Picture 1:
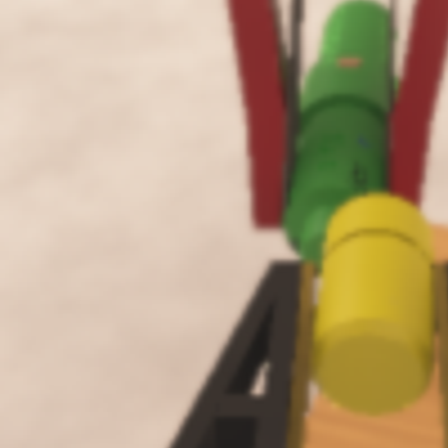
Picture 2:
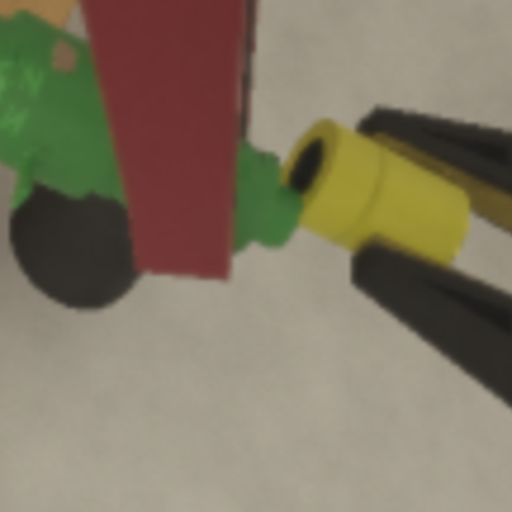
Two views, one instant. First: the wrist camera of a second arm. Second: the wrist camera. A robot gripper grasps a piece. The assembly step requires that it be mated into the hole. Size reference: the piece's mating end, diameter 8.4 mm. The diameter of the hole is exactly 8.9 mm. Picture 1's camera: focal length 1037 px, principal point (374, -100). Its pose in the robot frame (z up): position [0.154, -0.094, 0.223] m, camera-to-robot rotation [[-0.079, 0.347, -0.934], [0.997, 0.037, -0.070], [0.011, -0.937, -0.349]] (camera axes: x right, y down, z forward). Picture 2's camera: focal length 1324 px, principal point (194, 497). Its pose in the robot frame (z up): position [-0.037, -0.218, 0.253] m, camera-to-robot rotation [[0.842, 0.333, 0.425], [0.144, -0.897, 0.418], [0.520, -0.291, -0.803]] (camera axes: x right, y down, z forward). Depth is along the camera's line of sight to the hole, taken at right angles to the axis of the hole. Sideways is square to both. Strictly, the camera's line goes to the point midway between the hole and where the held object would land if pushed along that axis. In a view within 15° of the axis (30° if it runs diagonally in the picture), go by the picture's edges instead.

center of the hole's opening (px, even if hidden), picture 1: (380, 239)
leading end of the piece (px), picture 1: (330, 256)
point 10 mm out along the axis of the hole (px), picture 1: (383, 194)
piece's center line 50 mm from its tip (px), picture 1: (355, 74)
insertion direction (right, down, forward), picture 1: [-0.05, 0.35, -0.94]
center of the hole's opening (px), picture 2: (305, 168)
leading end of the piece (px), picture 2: (285, 221)
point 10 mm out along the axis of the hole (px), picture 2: (244, 137)
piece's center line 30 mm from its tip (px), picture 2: (90, 126)
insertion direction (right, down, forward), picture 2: [0.84, 0.31, 0.44]
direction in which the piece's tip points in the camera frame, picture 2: [0.84, 0.31, 0.44]
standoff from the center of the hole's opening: 0.2 mm
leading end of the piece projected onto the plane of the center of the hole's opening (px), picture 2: (286, 222)
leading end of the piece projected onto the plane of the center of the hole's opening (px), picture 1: (329, 257)
